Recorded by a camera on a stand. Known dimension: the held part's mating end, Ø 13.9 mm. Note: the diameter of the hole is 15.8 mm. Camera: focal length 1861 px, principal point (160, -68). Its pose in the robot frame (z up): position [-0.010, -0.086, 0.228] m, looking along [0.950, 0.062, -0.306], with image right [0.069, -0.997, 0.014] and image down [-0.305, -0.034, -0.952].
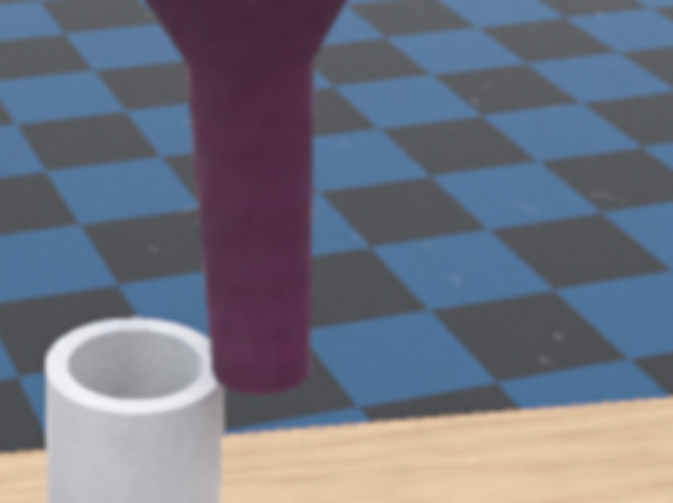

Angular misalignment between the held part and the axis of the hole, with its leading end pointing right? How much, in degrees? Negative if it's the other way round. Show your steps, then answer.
Leading end at (260, 370)
30 mm back along its center line: (251, 118)
If it were straight, that would be at (269, 124)
The difference has a component of 17.0 px left
At about 9.27 px/mm, that's 17.0 / 9.27 = 1.8 mm
Its top leans asin(1.8 / 30) = 3° that way, so its leading end points right
So: 3
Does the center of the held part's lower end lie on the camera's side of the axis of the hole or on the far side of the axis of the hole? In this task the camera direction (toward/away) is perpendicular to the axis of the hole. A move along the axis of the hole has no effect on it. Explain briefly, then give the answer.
Leading end at (260, 370), hole at (135, 363)
Gap along the axis ≈ 2.8 mm
Pushed straight in, it lands at (260, 391)
Its miss has a component of 24.4 px towards the camera
Scale that way ≈ 4.66 px/mm
Offset = 24.4 / 4.66 = 5.2 mm
So: Camera's side
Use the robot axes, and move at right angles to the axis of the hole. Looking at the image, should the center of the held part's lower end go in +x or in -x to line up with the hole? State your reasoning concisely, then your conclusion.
Move right ≈ -14.4 mm, along [0.04, -1.00, 0.00]
Move away from the camera ≈ 5.2 mm, along [1.00, 0.04, 0.00]
x: -14.4 × 0.04 + 5.2 × 1.0 = 4.6 mm
So: +x
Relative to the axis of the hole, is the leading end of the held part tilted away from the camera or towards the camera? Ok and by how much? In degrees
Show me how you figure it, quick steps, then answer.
Leading end at (260, 370)
30 mm back along its center line: (251, 118)
If it were straight, that would be at (269, 124)
The difference has a component of 6.5 px away from the camera
At about 3.73 px/mm, that's 6.5 / 3.73 = 1.7 mm
Its top leans asin(1.7 / 30) = 3° that way, so its leading end points towards the camera
So: Towards, 3°
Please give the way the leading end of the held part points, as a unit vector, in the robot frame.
[-0.06, -0.06, -1.00]
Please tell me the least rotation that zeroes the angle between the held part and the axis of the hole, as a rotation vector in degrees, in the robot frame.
[4, -3, 0]
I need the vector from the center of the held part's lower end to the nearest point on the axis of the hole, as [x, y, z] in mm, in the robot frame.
[4.7, 14.6, 0.0]
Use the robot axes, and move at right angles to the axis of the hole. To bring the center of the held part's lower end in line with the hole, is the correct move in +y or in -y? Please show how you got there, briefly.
Move right ≈ -14.4 mm, along [0.04, -1.00, 0.00]
Move away from the camera ≈ 5.2 mm, along [1.00, 0.04, 0.00]
y: -14.4 × -1.0 + 5.2 × 0.04 = 14.6 mm
So: +y
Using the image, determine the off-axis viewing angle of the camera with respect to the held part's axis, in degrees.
62°
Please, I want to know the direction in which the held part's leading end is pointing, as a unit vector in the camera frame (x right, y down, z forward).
[0.05, 0.97, 0.25]
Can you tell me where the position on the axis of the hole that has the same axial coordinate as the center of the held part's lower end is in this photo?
(135, 342)
